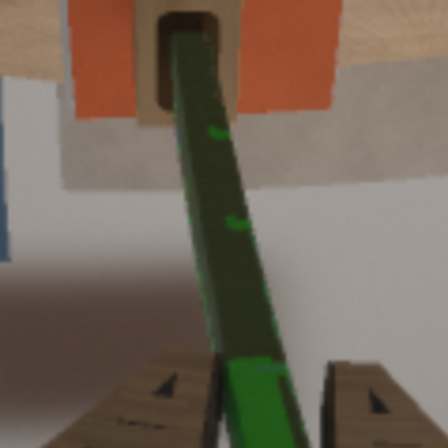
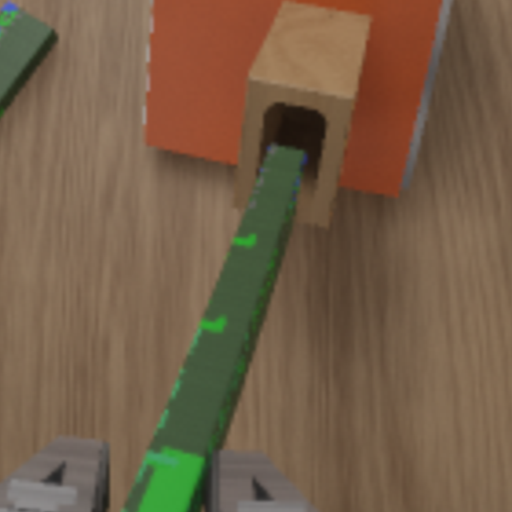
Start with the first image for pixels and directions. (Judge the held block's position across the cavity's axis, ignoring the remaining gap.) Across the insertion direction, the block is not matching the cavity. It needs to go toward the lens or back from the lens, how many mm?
Back from the lens, 2.2 mm.

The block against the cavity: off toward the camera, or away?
toward the camera

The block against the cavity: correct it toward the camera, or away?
away
